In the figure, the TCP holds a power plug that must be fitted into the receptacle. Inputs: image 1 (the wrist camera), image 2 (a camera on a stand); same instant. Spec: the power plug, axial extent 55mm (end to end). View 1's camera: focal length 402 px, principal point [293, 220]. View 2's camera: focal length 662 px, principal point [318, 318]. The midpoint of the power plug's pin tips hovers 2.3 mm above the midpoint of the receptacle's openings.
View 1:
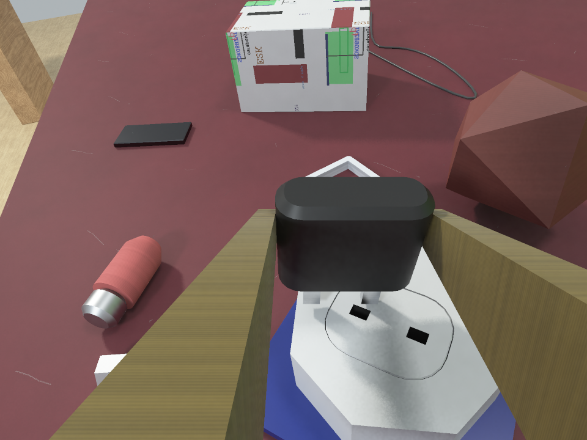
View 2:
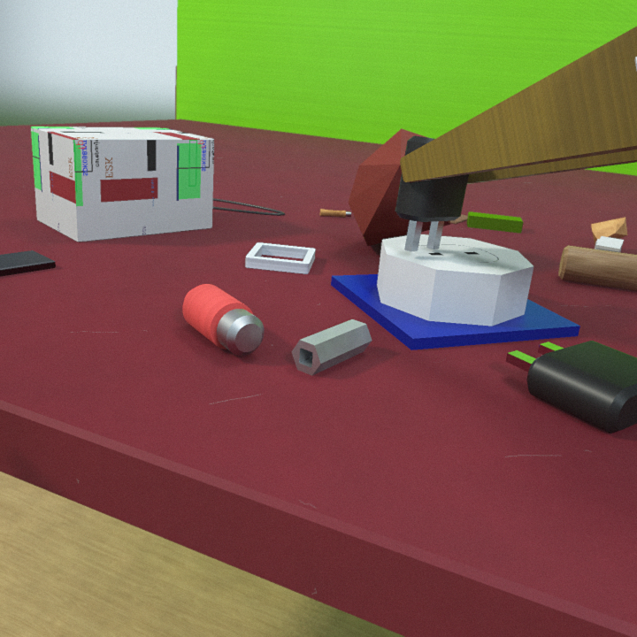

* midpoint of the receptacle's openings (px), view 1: [387, 323]
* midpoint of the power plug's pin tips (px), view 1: [339, 300]
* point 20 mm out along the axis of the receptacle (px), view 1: [392, 291]
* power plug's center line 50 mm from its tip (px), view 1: [353, 203]
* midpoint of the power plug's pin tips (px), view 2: [422, 249]
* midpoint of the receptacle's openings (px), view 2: [453, 253]
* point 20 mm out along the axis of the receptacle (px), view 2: [459, 215]
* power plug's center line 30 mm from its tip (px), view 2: [433, 190]
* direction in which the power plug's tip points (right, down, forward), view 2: [-0.14, 0.95, 0.28]
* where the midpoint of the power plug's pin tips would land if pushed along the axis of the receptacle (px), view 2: [421, 254]
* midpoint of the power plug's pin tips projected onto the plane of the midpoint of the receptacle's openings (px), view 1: [339, 303]
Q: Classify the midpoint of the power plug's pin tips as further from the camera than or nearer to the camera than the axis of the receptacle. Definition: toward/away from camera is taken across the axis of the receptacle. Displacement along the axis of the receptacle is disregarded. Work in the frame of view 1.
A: further
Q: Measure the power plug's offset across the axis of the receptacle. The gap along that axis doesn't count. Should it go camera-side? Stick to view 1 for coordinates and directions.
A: Yes.
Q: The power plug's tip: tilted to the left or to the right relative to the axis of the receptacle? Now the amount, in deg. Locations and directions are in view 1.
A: left, 5°
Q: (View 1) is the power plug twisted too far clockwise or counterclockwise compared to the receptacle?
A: counterclockwise
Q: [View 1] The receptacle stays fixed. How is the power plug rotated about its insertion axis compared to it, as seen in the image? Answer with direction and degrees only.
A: counterclockwise 29 degrees
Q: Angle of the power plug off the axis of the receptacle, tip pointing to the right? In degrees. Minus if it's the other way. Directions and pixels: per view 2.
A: -3
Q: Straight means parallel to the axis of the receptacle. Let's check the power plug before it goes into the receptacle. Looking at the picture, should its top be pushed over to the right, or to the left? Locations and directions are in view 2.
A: Left
